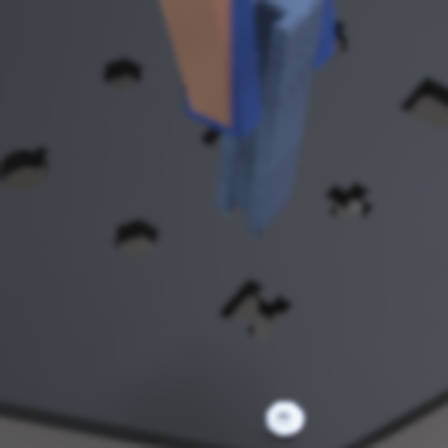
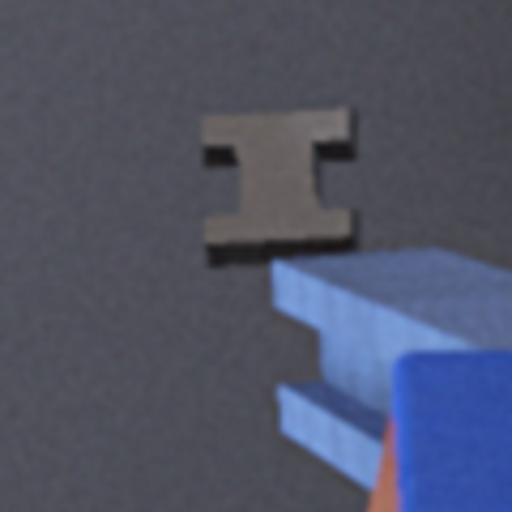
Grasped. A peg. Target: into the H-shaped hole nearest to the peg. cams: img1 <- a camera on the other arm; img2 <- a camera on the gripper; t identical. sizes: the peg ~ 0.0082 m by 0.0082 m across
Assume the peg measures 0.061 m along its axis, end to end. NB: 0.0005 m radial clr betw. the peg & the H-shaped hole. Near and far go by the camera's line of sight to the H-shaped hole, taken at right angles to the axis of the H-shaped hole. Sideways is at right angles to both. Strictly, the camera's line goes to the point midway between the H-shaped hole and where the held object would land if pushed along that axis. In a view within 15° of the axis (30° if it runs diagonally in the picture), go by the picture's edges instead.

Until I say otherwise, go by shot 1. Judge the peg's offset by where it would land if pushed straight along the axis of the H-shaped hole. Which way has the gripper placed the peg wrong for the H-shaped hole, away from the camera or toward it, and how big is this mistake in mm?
Toward the camera, 0.8 mm.
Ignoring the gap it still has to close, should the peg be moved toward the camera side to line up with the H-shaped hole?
No
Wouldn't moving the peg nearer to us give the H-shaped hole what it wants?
No
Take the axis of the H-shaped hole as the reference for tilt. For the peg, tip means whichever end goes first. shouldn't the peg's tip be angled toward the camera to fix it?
yes
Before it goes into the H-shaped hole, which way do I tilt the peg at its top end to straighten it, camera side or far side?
Far side
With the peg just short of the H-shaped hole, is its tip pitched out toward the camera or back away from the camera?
Back away from the camera
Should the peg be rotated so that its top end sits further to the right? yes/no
no
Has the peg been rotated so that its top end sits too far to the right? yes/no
yes
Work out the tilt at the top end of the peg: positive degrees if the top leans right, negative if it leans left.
+4°
